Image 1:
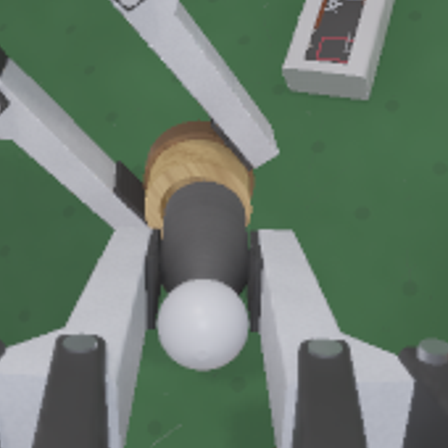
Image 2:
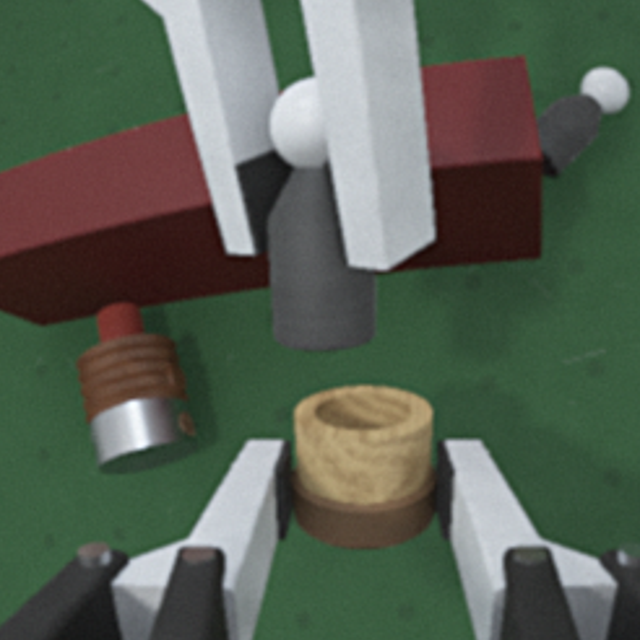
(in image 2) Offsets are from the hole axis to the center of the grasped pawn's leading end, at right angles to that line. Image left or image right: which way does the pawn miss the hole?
Image left
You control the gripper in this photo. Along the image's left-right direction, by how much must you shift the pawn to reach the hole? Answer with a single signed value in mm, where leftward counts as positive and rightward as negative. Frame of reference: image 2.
-7 mm
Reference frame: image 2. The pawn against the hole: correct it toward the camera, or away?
away
